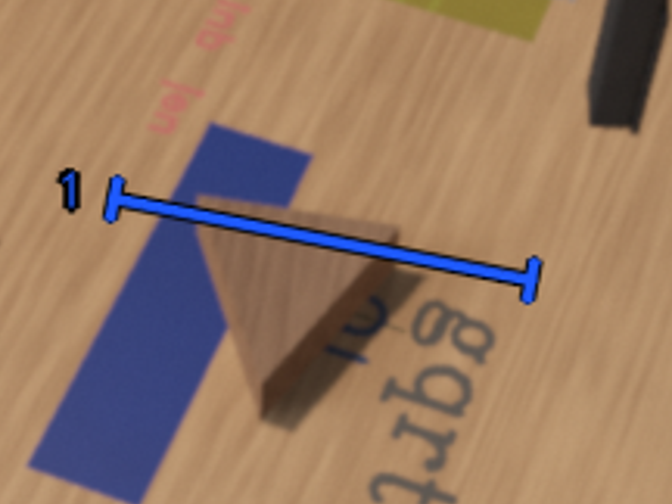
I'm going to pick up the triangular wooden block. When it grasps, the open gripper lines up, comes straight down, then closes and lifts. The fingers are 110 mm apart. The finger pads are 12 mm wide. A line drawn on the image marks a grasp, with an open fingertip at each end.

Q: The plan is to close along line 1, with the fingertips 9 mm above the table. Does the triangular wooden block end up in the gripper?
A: Yes
